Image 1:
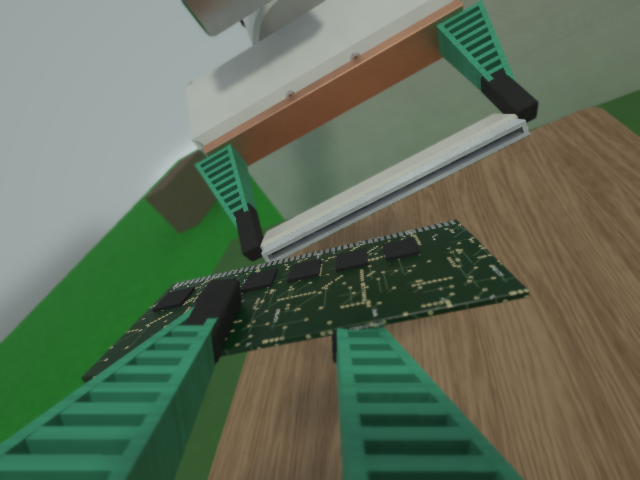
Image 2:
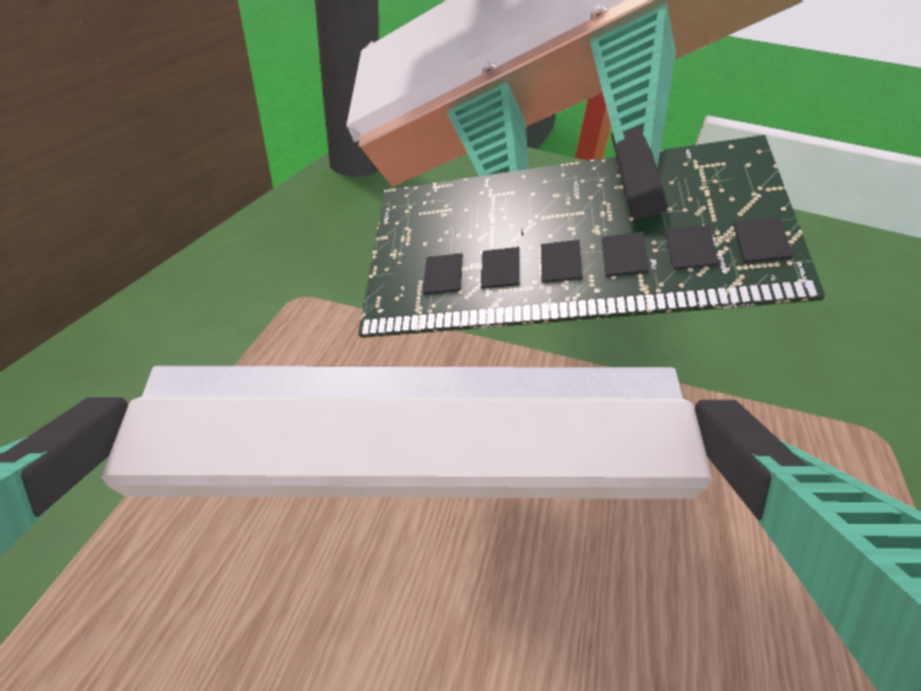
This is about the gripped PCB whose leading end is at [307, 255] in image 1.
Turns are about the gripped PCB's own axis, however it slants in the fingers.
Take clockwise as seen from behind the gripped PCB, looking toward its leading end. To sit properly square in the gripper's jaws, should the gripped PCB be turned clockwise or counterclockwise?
clockwise
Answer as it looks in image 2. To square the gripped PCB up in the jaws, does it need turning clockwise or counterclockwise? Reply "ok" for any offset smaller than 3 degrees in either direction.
counterclockwise
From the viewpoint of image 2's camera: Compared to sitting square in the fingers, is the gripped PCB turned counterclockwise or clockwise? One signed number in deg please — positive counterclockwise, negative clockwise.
-15
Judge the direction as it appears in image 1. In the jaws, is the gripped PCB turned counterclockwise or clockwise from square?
counterclockwise
